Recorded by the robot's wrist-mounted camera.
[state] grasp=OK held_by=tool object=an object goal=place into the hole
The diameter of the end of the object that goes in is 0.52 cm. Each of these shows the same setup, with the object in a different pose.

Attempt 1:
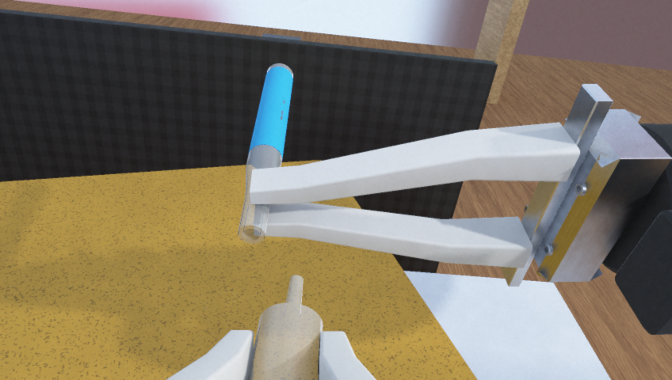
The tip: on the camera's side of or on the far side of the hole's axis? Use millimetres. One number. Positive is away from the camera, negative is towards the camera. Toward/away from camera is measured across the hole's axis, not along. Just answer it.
-7.7

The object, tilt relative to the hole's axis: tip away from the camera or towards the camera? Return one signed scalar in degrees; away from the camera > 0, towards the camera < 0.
6

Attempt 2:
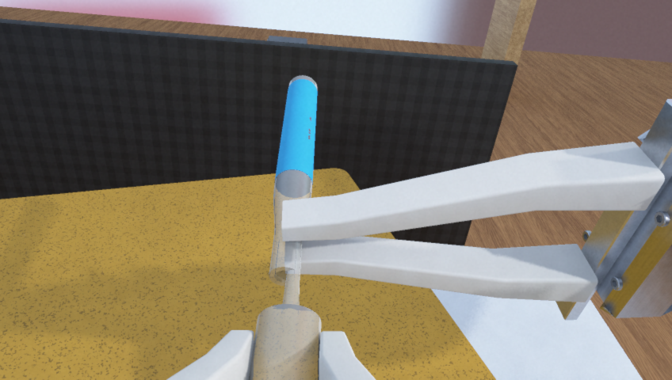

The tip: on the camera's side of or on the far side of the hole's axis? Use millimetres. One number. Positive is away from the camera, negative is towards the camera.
-3.0

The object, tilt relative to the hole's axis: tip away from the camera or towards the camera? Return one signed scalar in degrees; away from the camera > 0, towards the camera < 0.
0

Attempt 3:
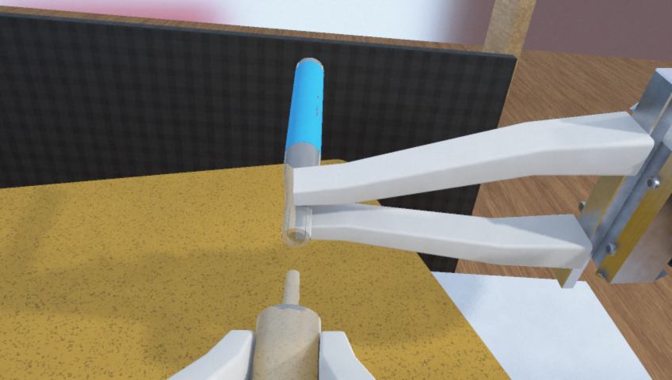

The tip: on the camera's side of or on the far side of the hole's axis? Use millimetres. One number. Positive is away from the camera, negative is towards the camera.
0.0

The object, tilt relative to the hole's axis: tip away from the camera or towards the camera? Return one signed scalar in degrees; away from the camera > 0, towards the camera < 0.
0

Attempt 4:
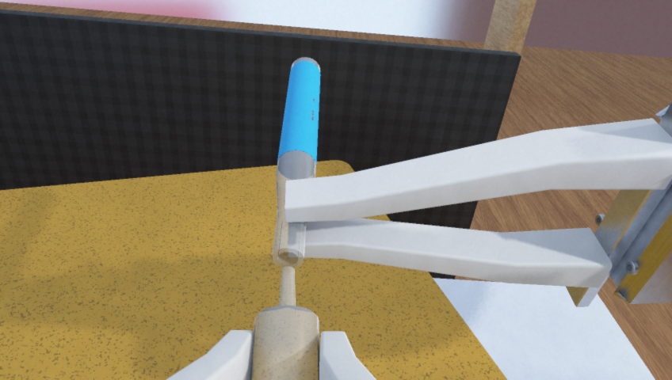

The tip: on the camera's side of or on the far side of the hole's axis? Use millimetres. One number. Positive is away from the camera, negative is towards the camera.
4.1

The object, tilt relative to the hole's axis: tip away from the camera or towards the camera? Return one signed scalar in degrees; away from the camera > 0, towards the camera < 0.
-4

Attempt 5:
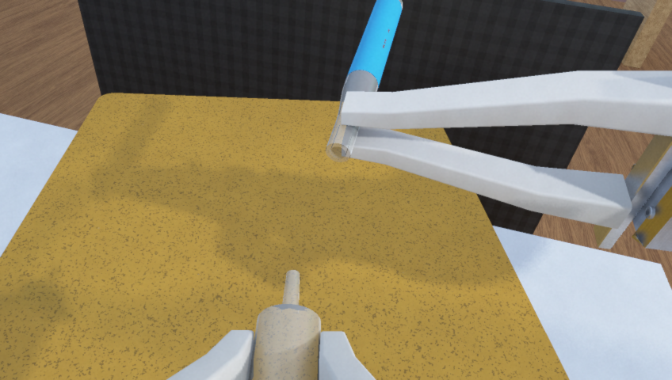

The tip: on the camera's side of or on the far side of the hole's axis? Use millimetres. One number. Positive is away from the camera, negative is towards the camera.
3.4

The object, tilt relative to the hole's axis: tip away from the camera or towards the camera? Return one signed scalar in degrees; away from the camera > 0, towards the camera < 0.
10

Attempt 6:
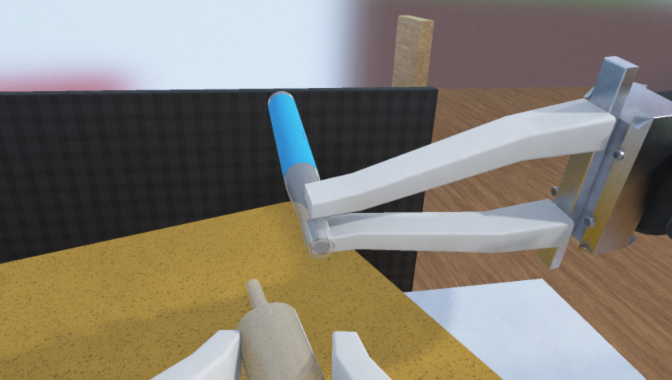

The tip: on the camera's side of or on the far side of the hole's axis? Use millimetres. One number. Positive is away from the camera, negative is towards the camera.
-2.4

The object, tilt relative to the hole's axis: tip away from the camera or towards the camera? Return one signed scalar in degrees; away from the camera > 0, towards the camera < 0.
-1

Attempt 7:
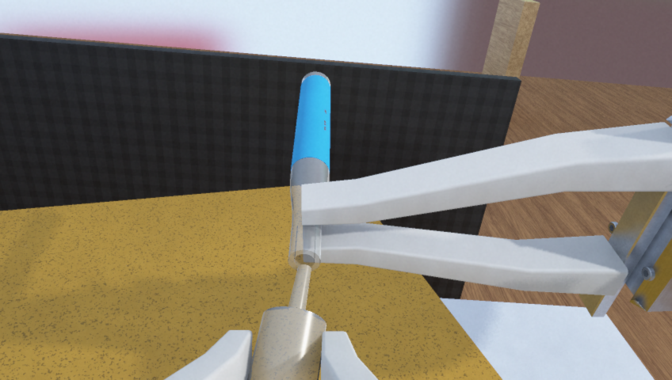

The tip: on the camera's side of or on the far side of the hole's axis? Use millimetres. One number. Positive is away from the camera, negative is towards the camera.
2.3

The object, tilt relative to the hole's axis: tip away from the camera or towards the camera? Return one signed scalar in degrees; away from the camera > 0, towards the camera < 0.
-13

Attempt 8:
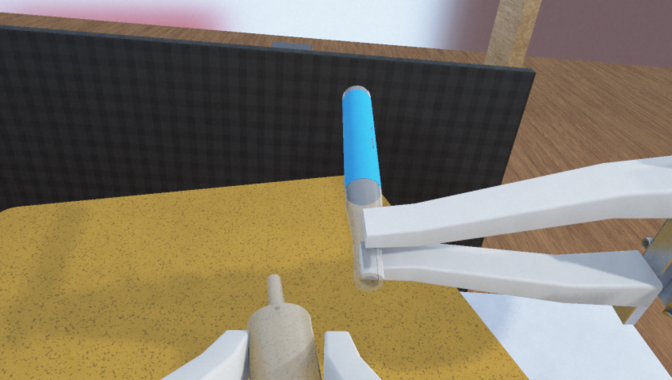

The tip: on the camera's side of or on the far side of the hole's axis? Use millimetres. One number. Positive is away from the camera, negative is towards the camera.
-5.6

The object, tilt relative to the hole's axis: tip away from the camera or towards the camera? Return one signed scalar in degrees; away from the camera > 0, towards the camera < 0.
4
